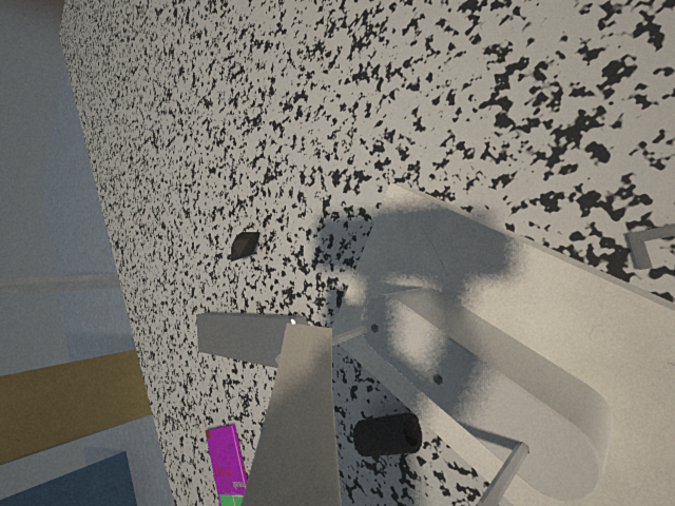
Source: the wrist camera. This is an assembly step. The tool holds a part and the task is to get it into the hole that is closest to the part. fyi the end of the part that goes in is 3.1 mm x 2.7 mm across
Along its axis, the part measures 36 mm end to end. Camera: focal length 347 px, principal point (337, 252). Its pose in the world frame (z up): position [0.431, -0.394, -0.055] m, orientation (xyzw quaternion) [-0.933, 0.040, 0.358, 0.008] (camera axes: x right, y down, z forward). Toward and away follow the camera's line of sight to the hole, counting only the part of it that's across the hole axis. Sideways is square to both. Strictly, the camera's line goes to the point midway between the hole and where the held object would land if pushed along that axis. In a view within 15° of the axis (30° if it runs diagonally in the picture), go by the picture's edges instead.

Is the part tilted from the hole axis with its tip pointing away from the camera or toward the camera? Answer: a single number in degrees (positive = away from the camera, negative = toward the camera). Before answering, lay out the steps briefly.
If it were straight, the part would be seen about 39° from end-on
It's seen about 47° from end-on
Its tail end leans 47 - 39 = 8° away from the camera, so its tip points toward the camera
So: -8
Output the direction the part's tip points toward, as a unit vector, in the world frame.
[0.11, 0.09, -0.99]
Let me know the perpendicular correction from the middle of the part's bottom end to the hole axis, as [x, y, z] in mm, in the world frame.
[0.5, -0.4, 0.0]
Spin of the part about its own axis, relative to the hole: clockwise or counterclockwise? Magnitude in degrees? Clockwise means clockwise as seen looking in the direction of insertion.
Hard to tell from this view: probably between 25° clockwise and 12° counterclockwise. A closer look or another angle would help.
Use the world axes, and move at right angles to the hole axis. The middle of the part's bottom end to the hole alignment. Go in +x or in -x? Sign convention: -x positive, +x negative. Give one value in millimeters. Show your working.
Move down in the image ≈ 0.5 mm, along [0.28, -0.96, 0.00]
Move away from the camera ≈ -0.4 mm, along [-0.96, -0.28, 0.00]
x: 0.5 × 0.28 + -0.4 × -0.96 = 0.5 mm
So: -0.5
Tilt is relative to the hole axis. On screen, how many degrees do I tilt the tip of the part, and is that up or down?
3°, down
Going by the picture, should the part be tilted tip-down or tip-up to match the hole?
tip-down
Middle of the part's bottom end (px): (364, 329)
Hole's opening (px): (374, 328)
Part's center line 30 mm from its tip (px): (296, 356)
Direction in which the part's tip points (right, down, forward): [0.74, -0.12, 0.67]
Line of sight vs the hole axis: 38°
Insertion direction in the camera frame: [0.67, -0.01, 0.74]
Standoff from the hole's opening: 5.4 mm
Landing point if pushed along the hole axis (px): (373, 327)
